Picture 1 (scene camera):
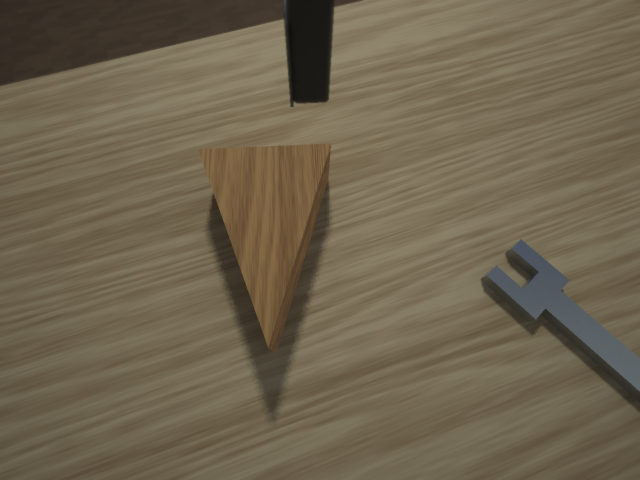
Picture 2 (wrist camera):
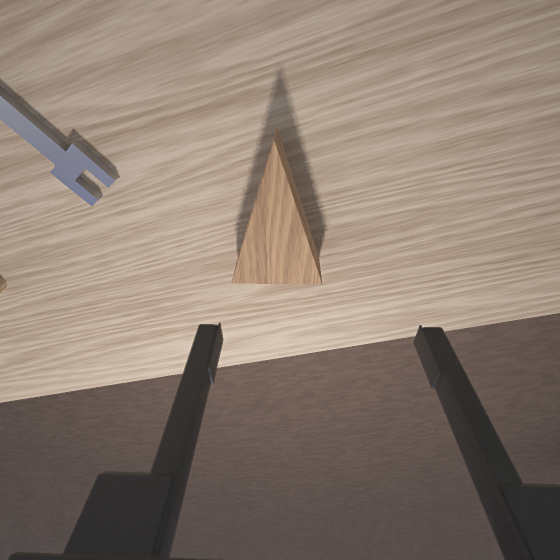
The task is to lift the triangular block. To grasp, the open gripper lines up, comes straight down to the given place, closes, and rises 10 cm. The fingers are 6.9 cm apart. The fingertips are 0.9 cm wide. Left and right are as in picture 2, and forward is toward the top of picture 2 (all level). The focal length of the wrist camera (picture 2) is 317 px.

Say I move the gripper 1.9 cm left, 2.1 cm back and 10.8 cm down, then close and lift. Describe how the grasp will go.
It's held firmly, and lifts cleanly.

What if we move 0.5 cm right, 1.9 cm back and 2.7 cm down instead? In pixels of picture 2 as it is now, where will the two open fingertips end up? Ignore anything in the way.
(247, 317) and (397, 319)

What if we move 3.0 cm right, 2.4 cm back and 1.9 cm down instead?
(302, 340) and (457, 342)
